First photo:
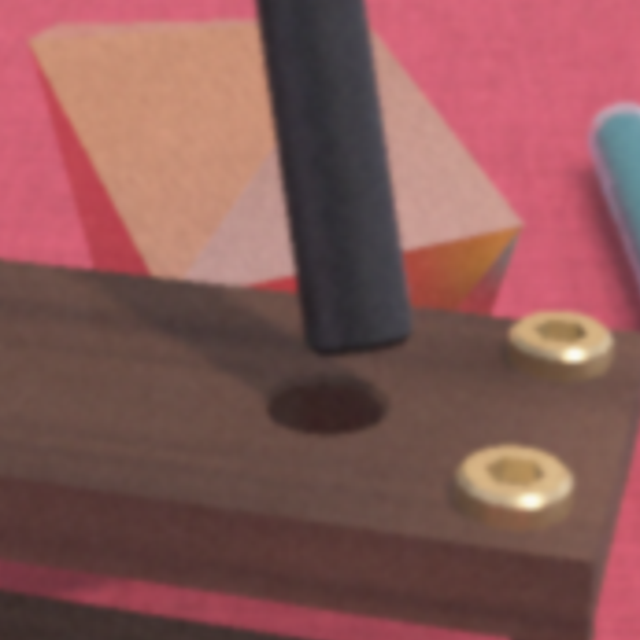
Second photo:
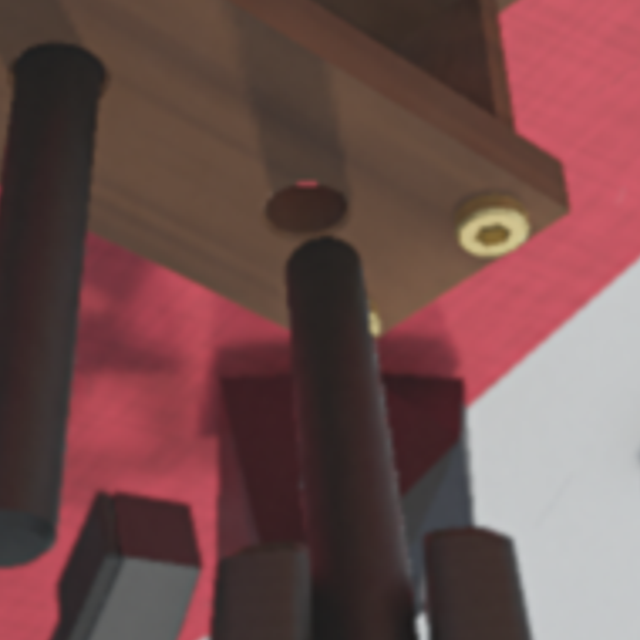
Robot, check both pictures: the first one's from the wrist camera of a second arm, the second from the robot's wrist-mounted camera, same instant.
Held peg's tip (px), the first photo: [361, 348]
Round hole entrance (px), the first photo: [325, 403]
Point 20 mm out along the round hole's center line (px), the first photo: [329, 119]
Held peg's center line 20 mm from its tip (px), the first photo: [315, 41]
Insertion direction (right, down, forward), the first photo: [0.02, 0.92, 0.39]
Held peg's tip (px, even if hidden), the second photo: [323, 266]
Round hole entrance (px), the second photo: [305, 213]
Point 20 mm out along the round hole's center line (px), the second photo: [311, 407]
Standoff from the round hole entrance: 0.0046 m
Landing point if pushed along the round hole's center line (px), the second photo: [321, 225]
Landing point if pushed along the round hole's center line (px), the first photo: [359, 411]

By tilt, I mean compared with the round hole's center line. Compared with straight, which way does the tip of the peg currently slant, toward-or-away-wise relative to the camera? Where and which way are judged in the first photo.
Toward the camera

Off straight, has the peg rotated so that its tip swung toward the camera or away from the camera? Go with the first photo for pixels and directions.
Toward the camera

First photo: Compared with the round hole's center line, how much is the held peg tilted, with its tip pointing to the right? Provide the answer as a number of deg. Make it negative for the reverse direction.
9

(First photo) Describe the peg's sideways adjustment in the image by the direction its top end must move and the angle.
Right, 9°

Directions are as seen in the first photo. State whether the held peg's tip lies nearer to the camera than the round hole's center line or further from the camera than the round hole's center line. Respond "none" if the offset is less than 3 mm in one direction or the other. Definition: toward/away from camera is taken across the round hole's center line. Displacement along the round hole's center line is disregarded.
none

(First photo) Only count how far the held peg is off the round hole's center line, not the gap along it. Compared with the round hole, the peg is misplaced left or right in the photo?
Right

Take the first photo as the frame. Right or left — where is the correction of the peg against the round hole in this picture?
Left
